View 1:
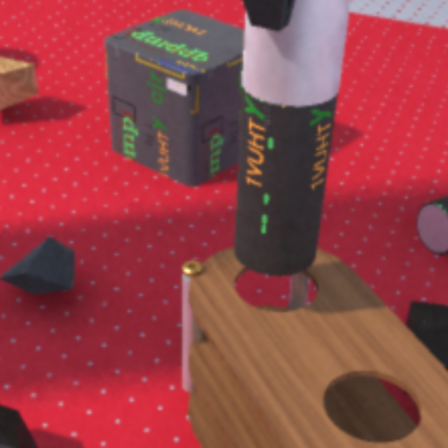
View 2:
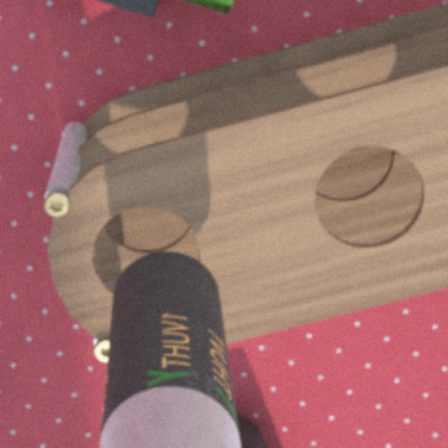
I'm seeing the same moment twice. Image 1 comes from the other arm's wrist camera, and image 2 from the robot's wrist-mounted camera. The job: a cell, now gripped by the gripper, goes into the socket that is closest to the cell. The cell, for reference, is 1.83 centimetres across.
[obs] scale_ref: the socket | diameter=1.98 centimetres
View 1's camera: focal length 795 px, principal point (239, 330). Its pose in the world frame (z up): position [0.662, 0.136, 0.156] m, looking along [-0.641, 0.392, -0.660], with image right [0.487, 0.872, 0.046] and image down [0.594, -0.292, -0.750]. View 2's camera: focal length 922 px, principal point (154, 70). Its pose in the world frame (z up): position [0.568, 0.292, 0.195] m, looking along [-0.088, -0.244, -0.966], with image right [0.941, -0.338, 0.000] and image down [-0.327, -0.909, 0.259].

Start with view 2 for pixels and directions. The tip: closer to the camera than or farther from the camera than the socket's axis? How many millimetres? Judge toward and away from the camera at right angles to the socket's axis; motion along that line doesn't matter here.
Farther, 2 mm

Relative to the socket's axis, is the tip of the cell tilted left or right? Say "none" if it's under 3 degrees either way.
none

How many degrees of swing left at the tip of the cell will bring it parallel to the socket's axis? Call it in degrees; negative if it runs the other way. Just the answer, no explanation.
0.0
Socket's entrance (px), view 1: (276, 285)
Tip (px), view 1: (274, 252)
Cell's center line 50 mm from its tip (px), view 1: (295, 25)
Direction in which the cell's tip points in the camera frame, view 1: [-0.05, 0.75, 0.66]
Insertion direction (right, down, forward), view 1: [-0.05, 0.75, 0.66]
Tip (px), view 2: (166, 298)
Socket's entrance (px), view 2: (146, 256)
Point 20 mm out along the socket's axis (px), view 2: (145, 312)
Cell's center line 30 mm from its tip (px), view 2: (169, 406)
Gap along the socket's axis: 12 mm
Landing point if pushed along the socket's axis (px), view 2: (165, 266)
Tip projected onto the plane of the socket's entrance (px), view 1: (271, 294)

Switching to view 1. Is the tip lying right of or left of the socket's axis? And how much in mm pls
Left, 1 mm

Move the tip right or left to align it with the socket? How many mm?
Right, 1 mm
